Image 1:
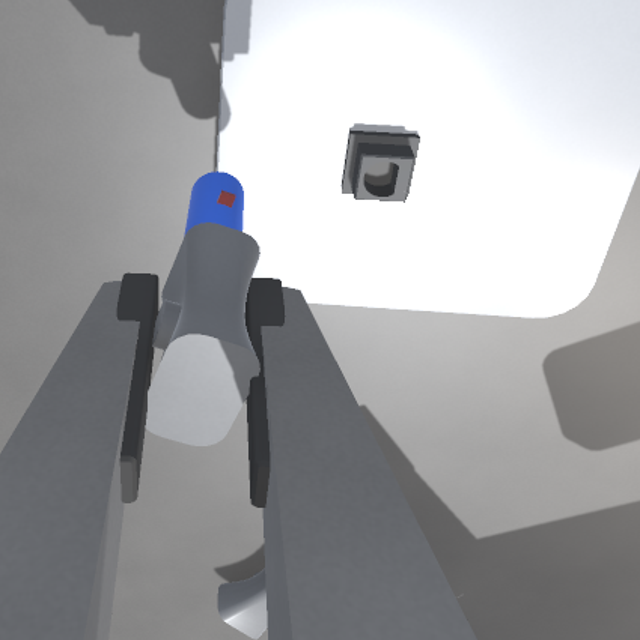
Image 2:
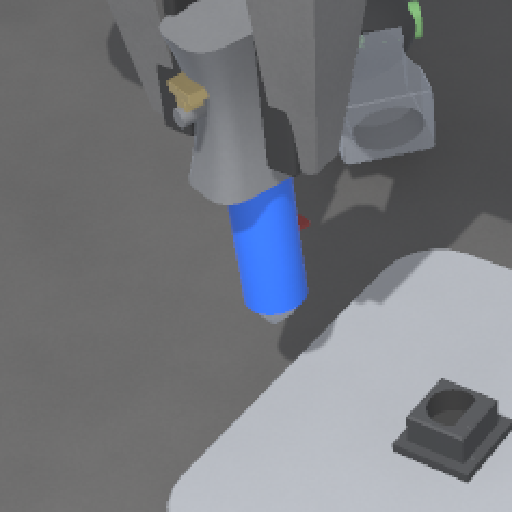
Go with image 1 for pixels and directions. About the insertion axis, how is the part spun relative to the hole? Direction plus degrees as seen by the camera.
CW 17°

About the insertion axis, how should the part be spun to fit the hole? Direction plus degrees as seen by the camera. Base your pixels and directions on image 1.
CCW 17°

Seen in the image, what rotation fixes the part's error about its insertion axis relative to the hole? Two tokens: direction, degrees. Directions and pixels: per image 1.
anticlockwise 17

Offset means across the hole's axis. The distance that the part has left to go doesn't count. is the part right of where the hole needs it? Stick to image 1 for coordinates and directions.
no

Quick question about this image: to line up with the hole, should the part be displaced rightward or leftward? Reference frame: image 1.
It should be displaced rightward.

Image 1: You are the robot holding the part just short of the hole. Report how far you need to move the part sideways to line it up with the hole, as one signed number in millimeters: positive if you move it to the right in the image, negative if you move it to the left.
+36.0 mm

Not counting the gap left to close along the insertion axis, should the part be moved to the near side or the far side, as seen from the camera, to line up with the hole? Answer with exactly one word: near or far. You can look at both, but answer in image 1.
far
